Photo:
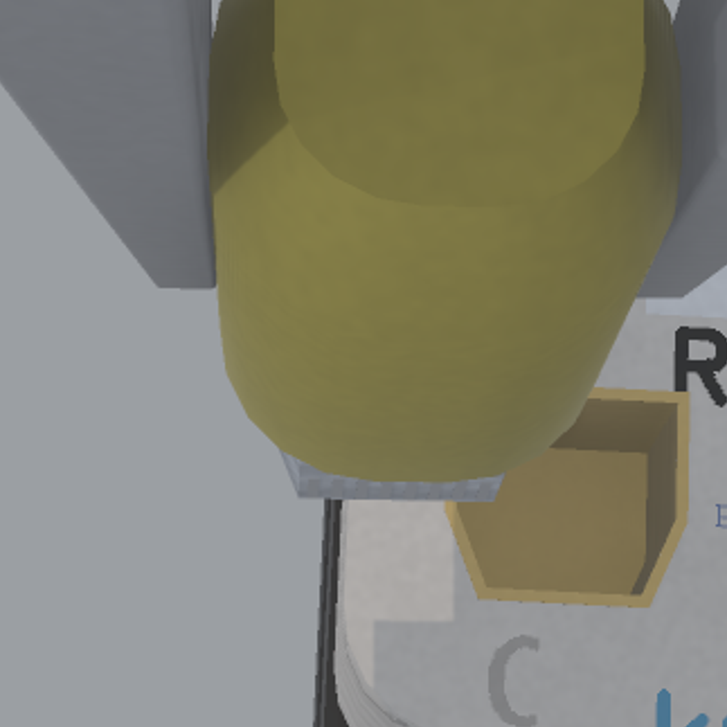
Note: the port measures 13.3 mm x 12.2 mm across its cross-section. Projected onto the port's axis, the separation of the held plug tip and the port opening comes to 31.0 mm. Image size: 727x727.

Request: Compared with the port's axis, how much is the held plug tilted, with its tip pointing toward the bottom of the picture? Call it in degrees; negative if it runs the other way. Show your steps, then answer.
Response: Tip at (396, 379)
30 mm back along its center line: (443, 119)
If it were straight, that would be at (443, 119)
The difference has a component of 0.0 px toward the bottom of the picture
At about 27.45 px/mm, that's 0.0 / 27.45 = 0.0 mm
Its back end leans asin(0.0 / 30) = 0° that way
=> 0
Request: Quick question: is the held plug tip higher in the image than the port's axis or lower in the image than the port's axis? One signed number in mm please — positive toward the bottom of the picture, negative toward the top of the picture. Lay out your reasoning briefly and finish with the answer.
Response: Tip at (396, 379), port at (566, 493)
Gap along the axis ≈ 31.0 mm
Pushed straight in, it lands at (369, 532)
Its miss has a component of 39.6 px toward the bottom of the picture
Scale that way ≈ 16.04 px/mm
Offset = 39.6 / 16.04 = 2.5 mm
=> 2.5
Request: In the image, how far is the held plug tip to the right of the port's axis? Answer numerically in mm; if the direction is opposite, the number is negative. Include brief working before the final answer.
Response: Tip at (396, 379), port at (566, 493)
Gap along the axis ≈ 31.0 mm
Pushed straight in, it lands at (369, 532)
Its miss has a component of 198.0 px left
Scale that way ≈ 16.48 px/mm
Offset = 198.0 / 16.48 = 12.0 mm
=> -12.0
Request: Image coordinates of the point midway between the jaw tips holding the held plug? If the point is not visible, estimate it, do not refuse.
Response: (419, 242)
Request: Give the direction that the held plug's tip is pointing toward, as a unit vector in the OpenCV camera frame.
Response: [-0.02, 0.20, 0.98]
